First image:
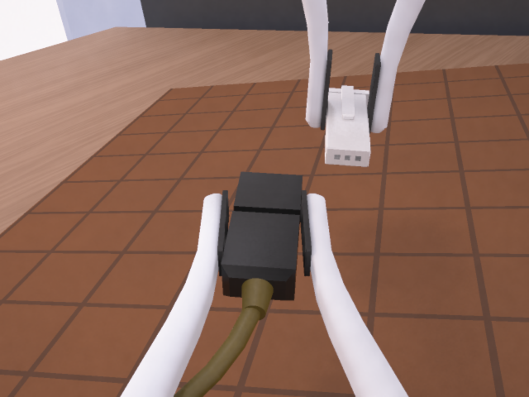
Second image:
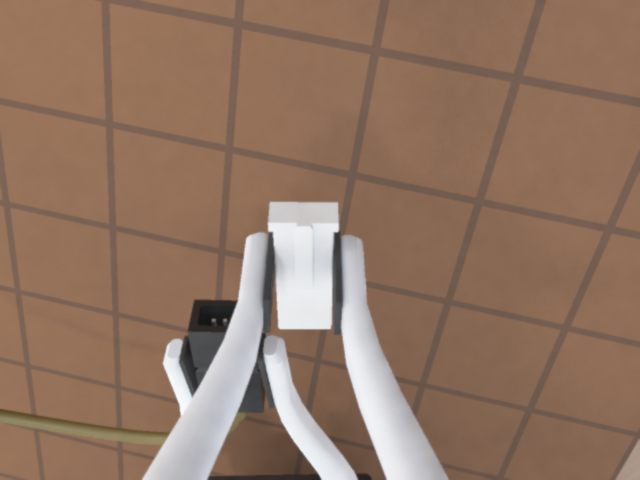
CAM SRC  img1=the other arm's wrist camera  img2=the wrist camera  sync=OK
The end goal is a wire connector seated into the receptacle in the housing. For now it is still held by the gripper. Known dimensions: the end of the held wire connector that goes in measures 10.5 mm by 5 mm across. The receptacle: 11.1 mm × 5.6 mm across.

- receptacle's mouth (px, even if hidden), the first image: (271, 188)
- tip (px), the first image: (347, 157)
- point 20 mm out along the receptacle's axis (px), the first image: (277, 142)
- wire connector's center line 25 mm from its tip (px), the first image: (346, 105)
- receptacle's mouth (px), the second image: (224, 315)
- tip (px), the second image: (305, 320)
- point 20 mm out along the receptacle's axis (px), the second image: (215, 249)
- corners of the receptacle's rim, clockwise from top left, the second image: (200, 305), (251, 306), (249, 326), (196, 325)
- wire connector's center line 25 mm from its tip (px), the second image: (303, 229)
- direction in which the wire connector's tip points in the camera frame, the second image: [-0.01, 0.72, 0.69]
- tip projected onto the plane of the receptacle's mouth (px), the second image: (305, 339)
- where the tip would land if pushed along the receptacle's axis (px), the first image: (348, 173)

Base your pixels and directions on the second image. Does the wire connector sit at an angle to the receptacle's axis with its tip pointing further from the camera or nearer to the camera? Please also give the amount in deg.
0°

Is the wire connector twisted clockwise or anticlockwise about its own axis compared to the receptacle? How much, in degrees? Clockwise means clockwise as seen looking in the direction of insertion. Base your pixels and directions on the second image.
anticlockwise, 1°

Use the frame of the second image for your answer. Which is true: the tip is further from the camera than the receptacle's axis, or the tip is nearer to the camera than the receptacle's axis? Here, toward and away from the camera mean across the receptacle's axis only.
nearer

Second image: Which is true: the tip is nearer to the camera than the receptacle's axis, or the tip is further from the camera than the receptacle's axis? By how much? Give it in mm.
nearer, 8 mm

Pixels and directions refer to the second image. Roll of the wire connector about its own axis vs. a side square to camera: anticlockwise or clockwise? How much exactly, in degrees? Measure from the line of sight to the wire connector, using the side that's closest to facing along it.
clockwise, 2°

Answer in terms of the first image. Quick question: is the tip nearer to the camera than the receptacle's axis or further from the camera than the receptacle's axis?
nearer

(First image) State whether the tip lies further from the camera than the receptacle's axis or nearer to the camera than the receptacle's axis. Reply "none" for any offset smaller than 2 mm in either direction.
nearer
